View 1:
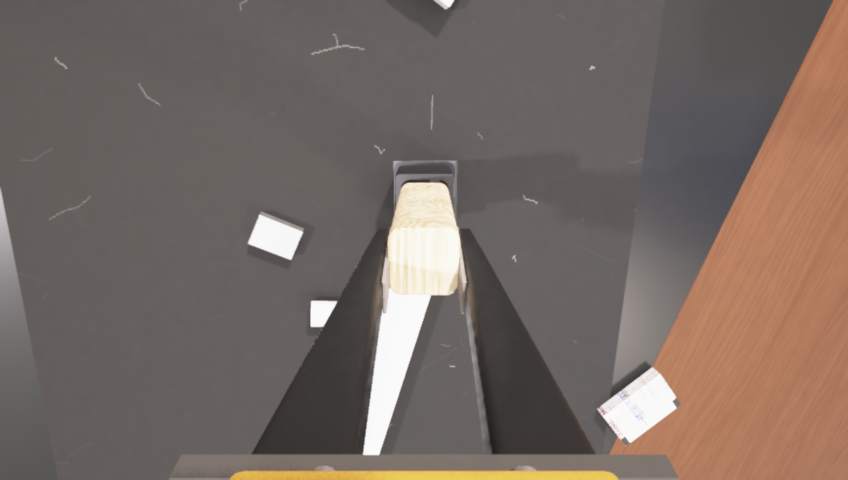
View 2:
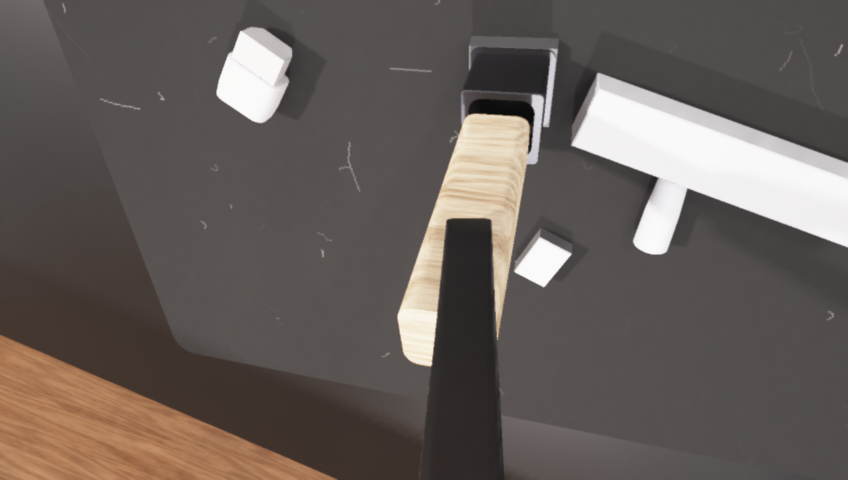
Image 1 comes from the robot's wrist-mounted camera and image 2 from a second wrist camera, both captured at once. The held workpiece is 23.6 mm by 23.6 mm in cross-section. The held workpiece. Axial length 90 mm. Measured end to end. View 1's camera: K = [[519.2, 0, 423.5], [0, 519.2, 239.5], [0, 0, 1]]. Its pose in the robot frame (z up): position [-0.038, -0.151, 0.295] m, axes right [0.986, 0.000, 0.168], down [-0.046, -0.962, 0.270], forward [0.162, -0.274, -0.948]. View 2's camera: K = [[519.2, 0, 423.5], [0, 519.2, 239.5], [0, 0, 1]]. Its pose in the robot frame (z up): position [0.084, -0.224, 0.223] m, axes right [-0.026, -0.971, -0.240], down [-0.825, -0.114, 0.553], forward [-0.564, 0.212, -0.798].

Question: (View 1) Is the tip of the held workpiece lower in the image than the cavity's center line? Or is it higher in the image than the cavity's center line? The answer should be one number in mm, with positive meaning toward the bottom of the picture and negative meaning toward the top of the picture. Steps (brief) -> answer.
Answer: Tip at x=424, y=206, cavity at x=424, y=203
Gap along the axis ≈ 9.4 mm
Pushed straight in, it lands at x=424, y=202
Its miss has a component of 0.9 px toward the top of the picture
Scale that way ≈ 1.9 px/mm
Offset = 0.9 / 1.9 = 0.5 mm
Final answer: -0.5
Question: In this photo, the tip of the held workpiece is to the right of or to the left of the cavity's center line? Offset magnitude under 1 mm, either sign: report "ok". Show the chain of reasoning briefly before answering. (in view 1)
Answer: Tip at x=424, y=206, cavity at x=424, y=203
Gap along the axis ≈ 9.4 mm
Pushed straight in, it lands at x=424, y=202
Its miss has a component of 0.2 px left
Scale that way ≈ 1.93 px/mm
Offset = 0.2 / 1.93 = 0.1 mm
Final answer: ok
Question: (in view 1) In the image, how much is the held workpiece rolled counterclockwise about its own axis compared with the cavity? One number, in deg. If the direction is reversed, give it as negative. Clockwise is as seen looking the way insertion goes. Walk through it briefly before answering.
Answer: Across its tip, its midline runs from x=401, y=206 to x=447, y=206
Matched to the cavity, that would run from x=401, y=206 to x=447, y=206
So it's rolled about 0°
Final answer: 0
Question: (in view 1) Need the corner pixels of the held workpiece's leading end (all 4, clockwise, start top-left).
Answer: x=401, y=183, x=447, y=183, x=446, y=228, x=402, y=228
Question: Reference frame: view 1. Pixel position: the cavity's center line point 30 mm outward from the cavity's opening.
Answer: x=424, y=216
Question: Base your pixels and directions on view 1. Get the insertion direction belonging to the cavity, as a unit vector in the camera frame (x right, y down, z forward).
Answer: [0.00, -0.27, 0.96]
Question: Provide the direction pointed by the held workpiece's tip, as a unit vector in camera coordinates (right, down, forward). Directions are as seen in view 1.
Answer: [0.00, -0.27, 0.96]
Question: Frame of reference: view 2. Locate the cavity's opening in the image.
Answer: x=500, y=129
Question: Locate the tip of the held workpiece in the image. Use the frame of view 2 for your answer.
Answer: x=495, y=143
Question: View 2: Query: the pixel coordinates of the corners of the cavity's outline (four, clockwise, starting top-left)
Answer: x=468, y=97, x=536, y=101, x=530, y=158, x=468, y=153
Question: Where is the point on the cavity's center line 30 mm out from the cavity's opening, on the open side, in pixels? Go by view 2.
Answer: x=488, y=176
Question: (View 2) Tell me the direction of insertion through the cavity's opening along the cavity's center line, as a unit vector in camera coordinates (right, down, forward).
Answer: [0.23, -0.68, 0.69]
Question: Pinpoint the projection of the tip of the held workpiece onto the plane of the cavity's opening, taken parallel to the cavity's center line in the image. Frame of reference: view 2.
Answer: x=499, y=129
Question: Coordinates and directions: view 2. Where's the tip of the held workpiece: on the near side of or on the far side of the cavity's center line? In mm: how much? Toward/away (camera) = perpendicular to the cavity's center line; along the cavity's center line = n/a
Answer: Far side, 0.2 mm
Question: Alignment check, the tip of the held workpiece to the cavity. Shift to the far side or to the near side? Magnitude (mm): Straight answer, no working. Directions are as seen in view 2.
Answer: Near side, 0.2 mm
